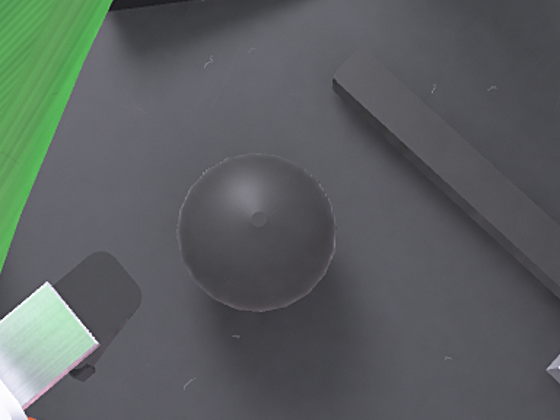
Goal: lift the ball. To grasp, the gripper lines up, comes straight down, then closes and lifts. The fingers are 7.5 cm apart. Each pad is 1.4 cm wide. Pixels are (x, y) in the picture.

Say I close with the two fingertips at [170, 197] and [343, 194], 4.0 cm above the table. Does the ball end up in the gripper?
Yes.
